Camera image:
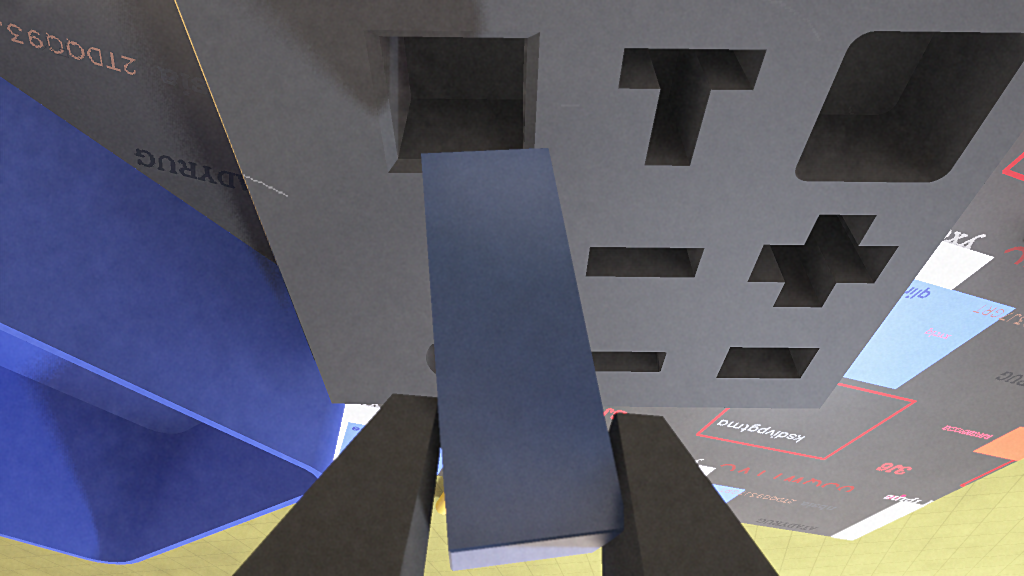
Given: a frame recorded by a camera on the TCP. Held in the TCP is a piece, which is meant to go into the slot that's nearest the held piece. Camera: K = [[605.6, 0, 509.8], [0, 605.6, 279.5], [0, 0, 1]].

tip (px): (483, 190)
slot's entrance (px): (456, 109)
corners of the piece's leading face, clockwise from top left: (420, 152), (548, 146), (534, 221), (426, 227)
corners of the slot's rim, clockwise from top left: (377, 41), (527, 43), (523, 166), (396, 164)
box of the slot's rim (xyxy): [377, 41, 527, 166]
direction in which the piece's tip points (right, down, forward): [-0.13, -0.86, 0.50]
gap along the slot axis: 13 mm
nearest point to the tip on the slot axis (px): (450, 158)
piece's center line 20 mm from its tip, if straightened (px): (477, 290)
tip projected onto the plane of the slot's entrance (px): (486, 140)
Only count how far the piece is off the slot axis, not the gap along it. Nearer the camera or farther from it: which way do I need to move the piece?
Nearer the camera.
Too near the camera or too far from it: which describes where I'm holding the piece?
Too far from it.
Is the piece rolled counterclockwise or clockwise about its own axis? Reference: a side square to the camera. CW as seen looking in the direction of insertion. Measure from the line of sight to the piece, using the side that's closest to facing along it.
clockwise
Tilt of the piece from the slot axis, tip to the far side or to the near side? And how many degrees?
12° to the near side
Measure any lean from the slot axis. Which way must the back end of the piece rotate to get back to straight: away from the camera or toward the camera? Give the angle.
Toward the camera, 12°
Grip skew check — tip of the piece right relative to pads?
no
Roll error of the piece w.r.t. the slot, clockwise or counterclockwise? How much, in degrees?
3° clockwise
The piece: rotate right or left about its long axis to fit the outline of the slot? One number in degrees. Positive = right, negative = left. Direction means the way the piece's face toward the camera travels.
-3
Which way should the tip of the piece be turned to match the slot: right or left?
Right
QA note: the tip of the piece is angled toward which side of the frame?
Left
